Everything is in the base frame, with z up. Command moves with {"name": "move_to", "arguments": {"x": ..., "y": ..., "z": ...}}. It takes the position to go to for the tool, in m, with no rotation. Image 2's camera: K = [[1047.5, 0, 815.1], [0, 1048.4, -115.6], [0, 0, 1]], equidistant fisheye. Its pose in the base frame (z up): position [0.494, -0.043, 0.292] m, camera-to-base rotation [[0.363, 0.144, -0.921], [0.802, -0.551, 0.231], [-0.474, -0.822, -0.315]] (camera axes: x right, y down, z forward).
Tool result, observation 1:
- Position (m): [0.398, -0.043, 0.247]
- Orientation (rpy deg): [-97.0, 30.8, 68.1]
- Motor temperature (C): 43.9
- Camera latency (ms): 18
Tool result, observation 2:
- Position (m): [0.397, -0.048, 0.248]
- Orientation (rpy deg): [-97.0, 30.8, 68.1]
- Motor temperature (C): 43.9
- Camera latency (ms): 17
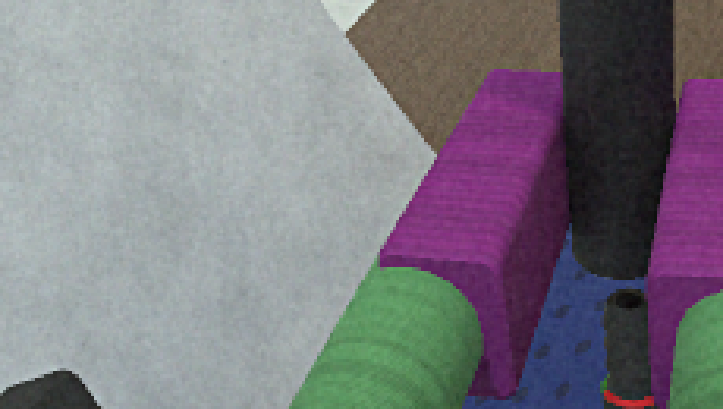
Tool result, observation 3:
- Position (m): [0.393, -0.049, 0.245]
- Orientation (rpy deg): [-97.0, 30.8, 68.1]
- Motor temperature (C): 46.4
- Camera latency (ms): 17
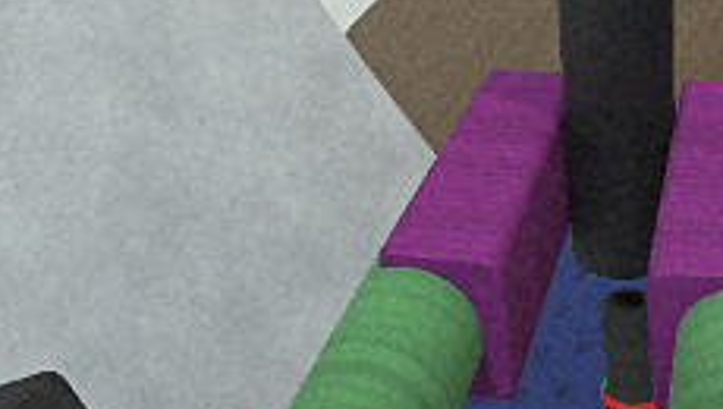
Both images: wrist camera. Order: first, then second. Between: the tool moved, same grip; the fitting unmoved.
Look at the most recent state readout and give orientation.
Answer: [-97.0, 30.8, 68.1]

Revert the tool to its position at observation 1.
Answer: {"name": "move_to", "arguments": {"x": 0.398, "y": -0.043, "z": 0.247}}

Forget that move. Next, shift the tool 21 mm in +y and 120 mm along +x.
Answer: {"name": "move_to", "arguments": {"x": 0.513, "y": -0.028, "z": 0.245}}
